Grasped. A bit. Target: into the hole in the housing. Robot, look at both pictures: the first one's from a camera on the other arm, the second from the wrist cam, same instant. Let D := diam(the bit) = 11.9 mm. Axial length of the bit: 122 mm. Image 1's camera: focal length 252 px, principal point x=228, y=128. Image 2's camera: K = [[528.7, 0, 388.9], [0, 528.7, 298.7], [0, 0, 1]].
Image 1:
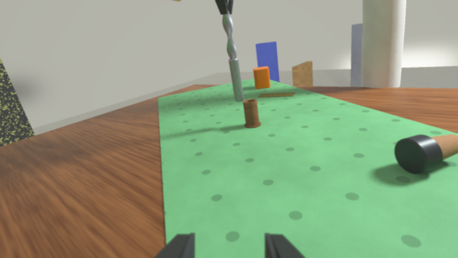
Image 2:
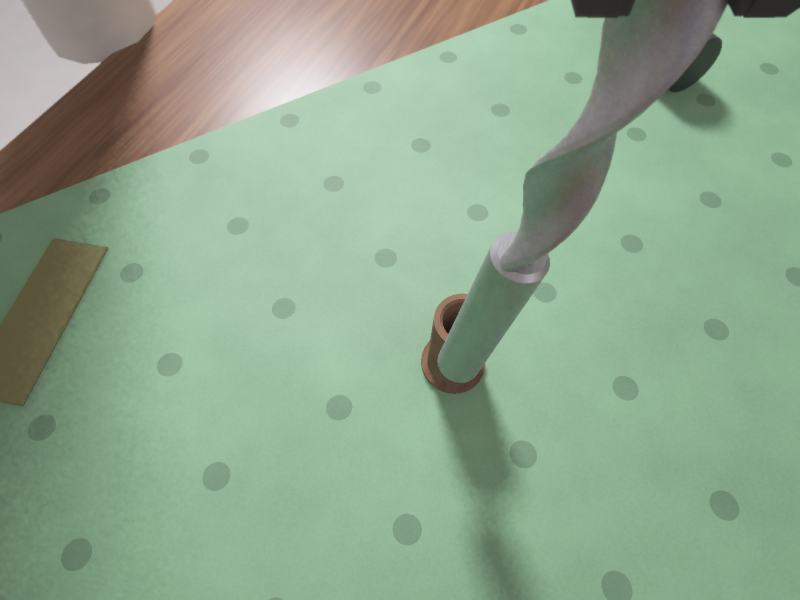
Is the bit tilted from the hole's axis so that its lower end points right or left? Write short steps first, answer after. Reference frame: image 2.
Lower end at x=457, y=364
50 mm back along its center line: x=514, y=267
If it were straight, that would be at x=486, y=269
The difference has a component of 26.4 px right
At about 5.13 px/mm, that's 26.4 / 5.13 = 5.1 mm
Its tail end leans asin(5.1 / 50) = 6° that way, so its lower end points left
So: left
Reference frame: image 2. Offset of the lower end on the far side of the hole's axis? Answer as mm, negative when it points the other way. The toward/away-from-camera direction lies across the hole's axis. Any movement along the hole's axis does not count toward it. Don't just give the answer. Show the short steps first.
Image 2: lower end at x=457, y=364, hole at x=464, y=320
Image 1: lower end at x=239, y=100, hole at x=249, y=100
Let g be the gap along the axis, d the offset away from image 2's camera, and s the offset to the right in image 2
s ≈ 1.6 mm
In image 2 it looks -12.4 mm out along the axis: 0.47 g + 0.88 d - 0.01 s = -12.4
In image 1 it looks 2.2 mm out along the axis: 0.97 g - 0.13 d - 0.22 s = 2.2
Solving: g = 0.7 mm, d = -14.4 mm
So: -14.4
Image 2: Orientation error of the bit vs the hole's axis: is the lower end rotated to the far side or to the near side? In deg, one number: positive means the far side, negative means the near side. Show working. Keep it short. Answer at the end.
Lower end at x=457, y=364
50 mm back along its center line: x=514, y=267
If it were straight, that would be at x=486, y=269
The difference has a component of 9.9 px to the far side
At about 4.2 px/mm, that's 9.9 / 4.2 = 2.4 mm
Its tail end leans asin(2.4 / 50) = 3° that way, so its lower end points to the near side
So: -3
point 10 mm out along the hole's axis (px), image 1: x=248, y=93
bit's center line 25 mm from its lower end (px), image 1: x=236, y=82
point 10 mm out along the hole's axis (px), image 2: x=469, y=304
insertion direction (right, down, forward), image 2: [0.00, 0.48, 0.88]
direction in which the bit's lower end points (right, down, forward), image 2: [-0.11, 0.49, 0.86]
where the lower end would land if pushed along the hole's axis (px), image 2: x=457, y=365
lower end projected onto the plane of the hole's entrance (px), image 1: x=239, y=101
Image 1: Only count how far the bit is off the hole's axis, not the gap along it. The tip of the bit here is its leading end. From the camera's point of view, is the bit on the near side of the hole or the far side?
The far side.
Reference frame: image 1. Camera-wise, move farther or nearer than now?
Nearer
